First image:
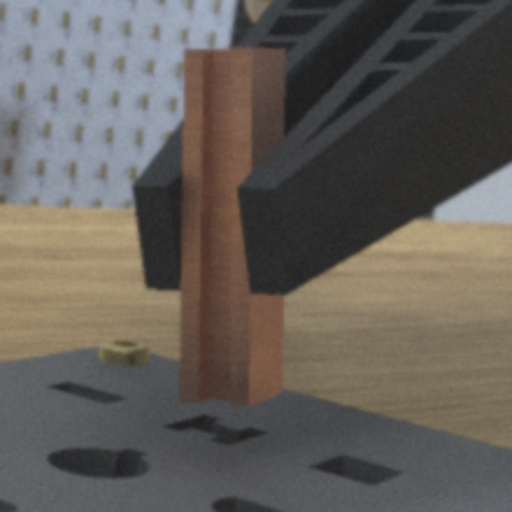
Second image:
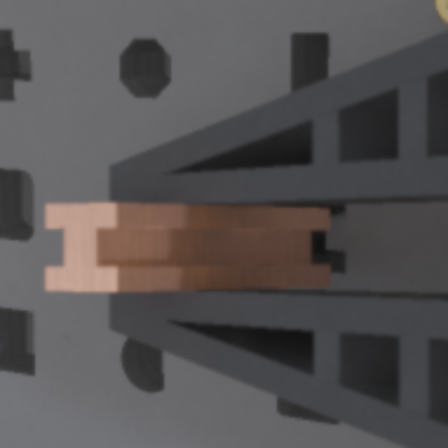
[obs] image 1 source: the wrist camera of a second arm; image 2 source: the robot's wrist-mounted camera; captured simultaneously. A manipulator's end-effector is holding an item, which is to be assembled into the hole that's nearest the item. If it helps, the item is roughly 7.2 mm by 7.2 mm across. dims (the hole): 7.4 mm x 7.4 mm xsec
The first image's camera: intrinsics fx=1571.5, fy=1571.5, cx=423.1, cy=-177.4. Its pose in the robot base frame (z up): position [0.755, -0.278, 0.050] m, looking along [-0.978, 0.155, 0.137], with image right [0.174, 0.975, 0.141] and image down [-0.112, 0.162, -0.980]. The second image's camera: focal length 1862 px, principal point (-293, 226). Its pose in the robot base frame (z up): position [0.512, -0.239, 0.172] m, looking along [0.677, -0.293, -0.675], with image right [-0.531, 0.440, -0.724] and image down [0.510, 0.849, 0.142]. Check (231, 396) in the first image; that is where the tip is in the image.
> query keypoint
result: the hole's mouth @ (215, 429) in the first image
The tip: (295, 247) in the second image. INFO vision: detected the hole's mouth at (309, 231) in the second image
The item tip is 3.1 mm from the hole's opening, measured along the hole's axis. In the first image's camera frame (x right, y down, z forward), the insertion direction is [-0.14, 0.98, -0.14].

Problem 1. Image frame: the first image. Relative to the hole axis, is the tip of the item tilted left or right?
right

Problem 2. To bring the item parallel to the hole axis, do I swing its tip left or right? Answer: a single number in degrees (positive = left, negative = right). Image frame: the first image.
9

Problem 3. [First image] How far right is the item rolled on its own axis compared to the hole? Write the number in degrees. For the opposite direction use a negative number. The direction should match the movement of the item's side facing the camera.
5

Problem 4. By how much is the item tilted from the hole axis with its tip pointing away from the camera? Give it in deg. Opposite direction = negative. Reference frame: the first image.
-2

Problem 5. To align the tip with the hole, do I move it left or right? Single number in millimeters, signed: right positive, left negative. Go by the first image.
-1.0

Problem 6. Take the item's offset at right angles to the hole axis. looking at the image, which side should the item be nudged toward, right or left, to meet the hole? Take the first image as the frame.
left

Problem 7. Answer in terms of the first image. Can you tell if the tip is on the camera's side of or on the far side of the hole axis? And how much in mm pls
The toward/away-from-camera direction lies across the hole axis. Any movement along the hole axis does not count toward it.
camera's side, 0.2 mm

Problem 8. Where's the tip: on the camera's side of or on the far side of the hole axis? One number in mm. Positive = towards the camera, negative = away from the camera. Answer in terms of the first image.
0.2
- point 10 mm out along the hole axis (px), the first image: (232, 320)
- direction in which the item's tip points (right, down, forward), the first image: [0.01, 0.99, -0.16]
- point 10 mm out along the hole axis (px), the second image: (253, 247)
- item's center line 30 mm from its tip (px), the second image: (97, 247)
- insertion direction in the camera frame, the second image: [0.72, -0.14, 0.68]
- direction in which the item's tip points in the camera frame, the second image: [0.75, 0.01, 0.66]
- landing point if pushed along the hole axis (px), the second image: (312, 242)
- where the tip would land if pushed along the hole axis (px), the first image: (226, 431)
